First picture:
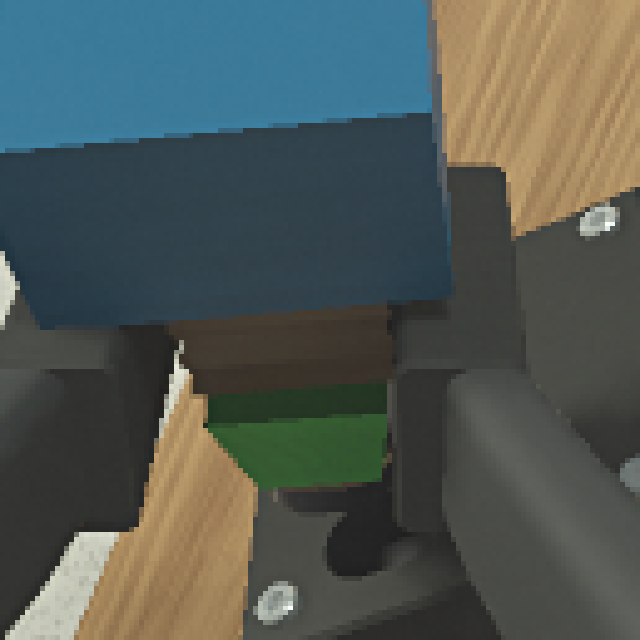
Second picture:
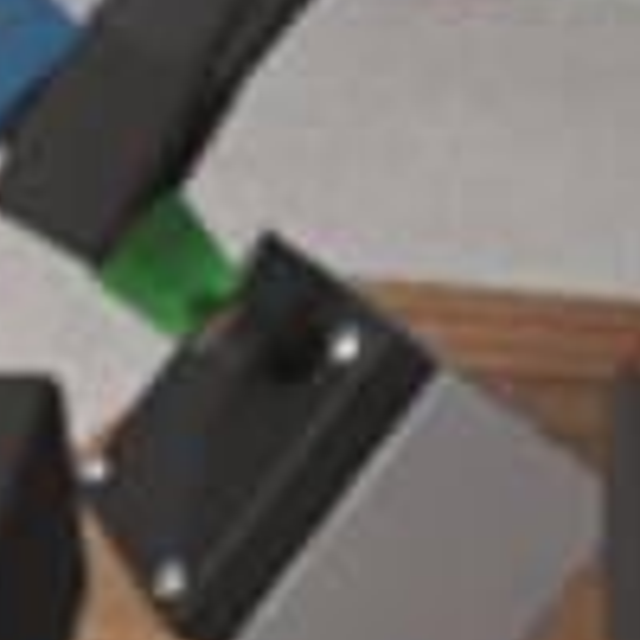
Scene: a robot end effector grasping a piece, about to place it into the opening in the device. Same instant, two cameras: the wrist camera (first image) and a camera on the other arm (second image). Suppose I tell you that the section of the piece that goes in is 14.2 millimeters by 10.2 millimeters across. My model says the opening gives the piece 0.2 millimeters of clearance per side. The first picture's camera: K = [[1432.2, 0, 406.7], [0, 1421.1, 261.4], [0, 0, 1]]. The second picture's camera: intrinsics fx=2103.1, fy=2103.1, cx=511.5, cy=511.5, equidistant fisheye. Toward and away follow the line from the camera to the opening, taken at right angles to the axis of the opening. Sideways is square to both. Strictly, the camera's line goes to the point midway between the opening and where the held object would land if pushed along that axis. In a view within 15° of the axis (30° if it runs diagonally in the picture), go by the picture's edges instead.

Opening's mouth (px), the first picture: [382, 531]
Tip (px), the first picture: [331, 473]
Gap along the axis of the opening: 7 mm
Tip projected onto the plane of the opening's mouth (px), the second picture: [286, 377]
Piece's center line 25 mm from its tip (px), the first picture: [294, 334]
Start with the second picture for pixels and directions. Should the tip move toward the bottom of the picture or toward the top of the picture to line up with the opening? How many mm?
4 mm up
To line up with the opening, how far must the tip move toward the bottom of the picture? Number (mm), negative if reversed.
-4
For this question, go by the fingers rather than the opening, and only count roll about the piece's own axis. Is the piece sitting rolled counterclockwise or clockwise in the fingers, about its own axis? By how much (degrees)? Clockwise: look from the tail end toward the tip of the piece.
2° counterclockwise
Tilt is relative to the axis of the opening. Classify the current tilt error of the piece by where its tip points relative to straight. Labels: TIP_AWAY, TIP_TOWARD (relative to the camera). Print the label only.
TIP_TOWARD
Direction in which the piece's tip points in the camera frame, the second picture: [0.67, 0.71, 0.20]
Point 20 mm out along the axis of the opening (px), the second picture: [190, 278]
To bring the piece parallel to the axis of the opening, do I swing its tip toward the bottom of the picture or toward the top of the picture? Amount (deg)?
11° up
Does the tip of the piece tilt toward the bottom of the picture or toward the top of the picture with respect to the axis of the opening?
Down
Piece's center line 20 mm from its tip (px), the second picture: [147, 246]
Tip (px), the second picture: [246, 349]
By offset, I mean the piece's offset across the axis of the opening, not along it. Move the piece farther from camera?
Yes
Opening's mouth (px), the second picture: [295, 352]
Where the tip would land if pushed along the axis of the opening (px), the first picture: [366, 512]
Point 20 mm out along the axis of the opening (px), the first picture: [284, 420]
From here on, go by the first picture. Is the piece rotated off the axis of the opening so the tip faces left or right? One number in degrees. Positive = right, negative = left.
-14
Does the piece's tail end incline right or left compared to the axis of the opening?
Right
